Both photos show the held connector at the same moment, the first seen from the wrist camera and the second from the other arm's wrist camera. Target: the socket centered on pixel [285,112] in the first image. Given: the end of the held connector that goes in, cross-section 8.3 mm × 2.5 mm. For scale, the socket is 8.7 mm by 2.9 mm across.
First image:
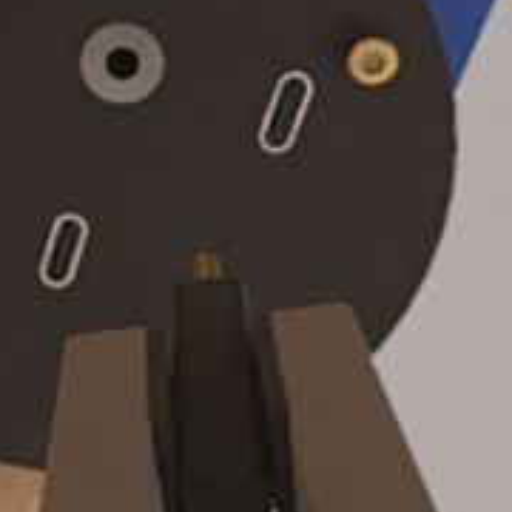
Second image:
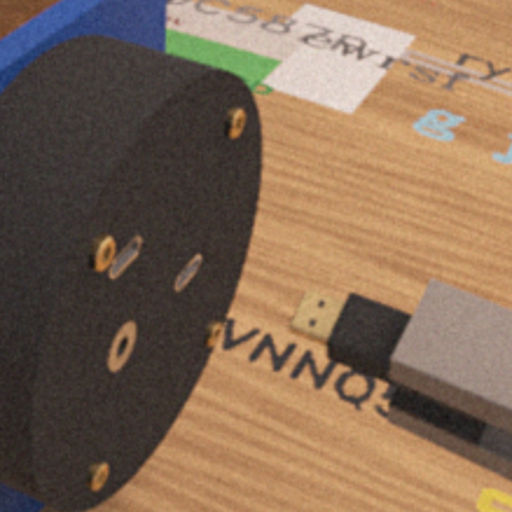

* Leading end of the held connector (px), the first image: (208, 288)

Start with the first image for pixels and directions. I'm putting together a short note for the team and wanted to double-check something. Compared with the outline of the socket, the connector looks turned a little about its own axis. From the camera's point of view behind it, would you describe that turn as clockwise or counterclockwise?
Counterclockwise

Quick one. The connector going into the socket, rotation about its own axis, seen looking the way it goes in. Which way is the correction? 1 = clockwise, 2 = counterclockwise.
1

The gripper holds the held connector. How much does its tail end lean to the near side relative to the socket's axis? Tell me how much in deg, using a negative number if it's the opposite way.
-1

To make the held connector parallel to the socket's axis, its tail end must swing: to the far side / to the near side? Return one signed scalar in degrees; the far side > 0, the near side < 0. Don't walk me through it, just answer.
-1
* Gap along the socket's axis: 0.026 m
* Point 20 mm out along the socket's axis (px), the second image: (240, 301)
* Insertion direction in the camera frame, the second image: [-0.83, -0.39, 0.40]
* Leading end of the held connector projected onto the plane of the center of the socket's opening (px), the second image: (157, 255)
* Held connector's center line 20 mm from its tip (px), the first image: (218, 402)
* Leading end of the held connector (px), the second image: (298, 309)

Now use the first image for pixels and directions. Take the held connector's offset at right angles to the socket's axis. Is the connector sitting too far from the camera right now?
Yes
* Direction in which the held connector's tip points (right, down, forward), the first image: [-0.02, -0.52, 0.85]
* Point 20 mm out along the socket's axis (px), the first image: (304, 185)
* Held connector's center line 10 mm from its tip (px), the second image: (355, 331)

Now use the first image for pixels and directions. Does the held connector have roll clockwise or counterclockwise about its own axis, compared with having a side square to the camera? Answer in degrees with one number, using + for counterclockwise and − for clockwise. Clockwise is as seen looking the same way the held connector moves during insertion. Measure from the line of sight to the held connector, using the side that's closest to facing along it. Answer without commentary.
2
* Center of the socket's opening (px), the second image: (125, 257)
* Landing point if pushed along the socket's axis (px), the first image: (197, 182)

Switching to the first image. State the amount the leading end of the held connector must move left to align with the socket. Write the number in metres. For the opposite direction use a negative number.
-0.011

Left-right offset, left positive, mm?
11 mm
